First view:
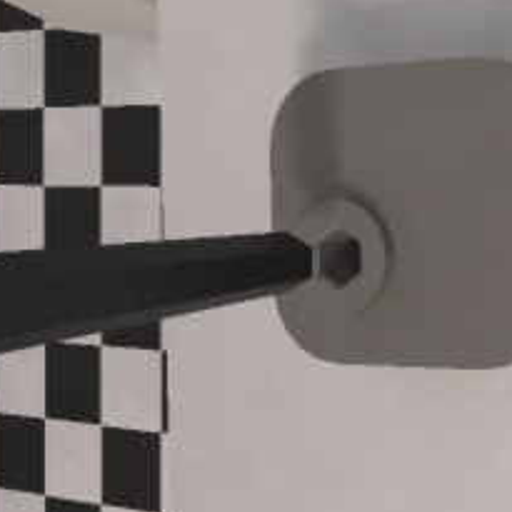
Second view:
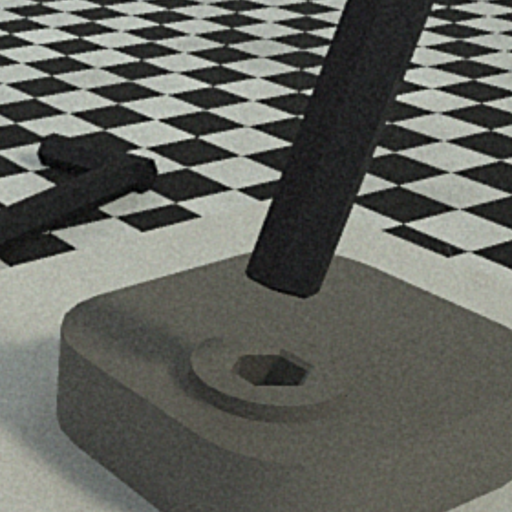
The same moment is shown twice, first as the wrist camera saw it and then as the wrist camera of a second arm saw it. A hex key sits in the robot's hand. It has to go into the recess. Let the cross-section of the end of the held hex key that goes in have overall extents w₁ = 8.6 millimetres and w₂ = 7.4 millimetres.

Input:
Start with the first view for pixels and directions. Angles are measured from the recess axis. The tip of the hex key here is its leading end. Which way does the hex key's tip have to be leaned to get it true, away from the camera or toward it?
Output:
Toward
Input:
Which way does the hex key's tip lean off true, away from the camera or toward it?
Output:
Away
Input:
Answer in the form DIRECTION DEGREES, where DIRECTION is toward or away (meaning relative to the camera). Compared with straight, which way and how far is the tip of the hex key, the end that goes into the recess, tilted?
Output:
away 19
